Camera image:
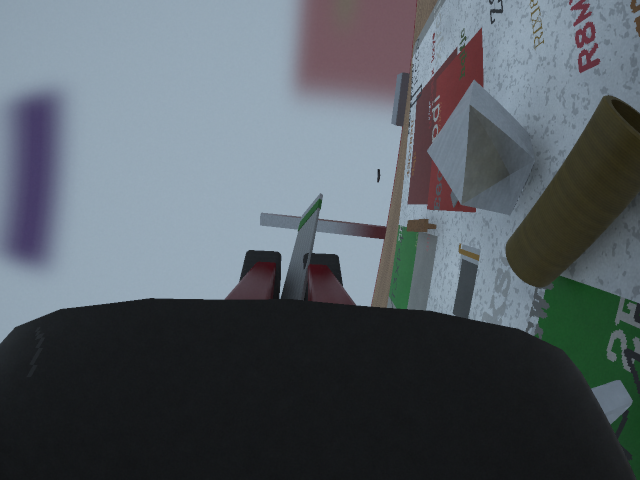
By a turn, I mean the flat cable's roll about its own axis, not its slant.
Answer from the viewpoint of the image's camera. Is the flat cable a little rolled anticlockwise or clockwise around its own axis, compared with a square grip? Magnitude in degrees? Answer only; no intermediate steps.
clockwise, 31 degrees

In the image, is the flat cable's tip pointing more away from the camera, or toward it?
away

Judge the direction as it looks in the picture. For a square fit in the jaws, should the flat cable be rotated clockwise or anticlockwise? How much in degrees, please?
anticlockwise, 31 degrees
